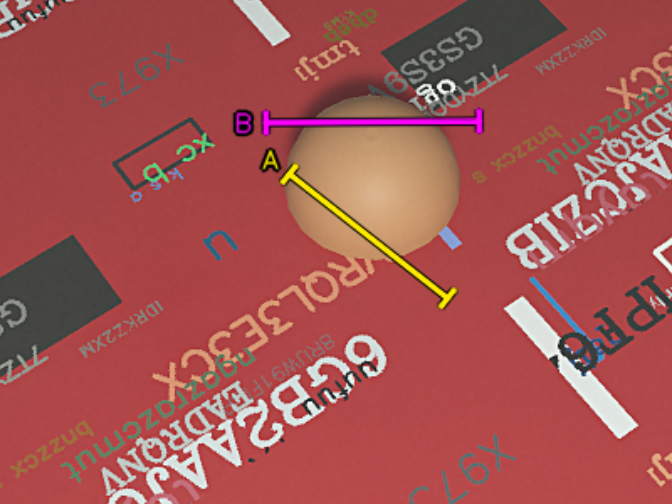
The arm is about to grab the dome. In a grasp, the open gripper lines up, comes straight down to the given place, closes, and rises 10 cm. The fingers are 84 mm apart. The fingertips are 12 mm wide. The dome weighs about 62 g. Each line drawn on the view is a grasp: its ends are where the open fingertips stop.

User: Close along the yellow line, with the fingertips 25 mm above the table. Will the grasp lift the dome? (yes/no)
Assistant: no
